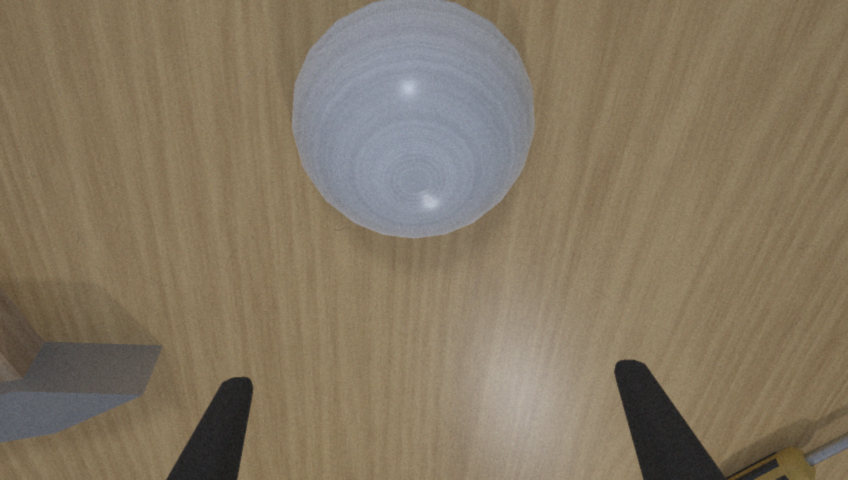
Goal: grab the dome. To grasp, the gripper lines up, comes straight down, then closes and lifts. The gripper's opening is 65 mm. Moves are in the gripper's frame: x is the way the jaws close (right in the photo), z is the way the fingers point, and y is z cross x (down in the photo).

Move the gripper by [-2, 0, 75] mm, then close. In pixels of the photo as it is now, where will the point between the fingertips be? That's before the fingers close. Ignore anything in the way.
[416, 163]

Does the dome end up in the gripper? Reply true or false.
false

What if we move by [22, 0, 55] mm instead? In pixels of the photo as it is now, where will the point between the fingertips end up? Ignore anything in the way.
[513, 201]

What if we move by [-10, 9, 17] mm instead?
[385, 344]

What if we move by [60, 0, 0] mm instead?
[770, 361]

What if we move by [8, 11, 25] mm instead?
[467, 320]

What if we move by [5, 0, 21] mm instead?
[454, 295]
